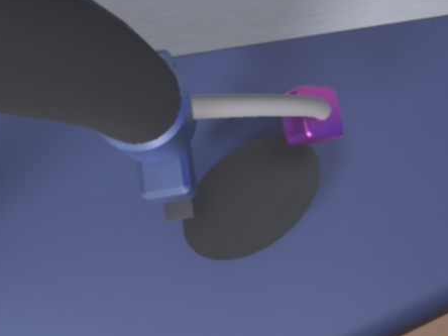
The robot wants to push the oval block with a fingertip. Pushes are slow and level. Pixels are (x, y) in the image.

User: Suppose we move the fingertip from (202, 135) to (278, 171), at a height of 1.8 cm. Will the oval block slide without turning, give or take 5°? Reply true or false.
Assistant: false

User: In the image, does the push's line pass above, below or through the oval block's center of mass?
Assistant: Above it

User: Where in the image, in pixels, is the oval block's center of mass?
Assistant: (251, 198)
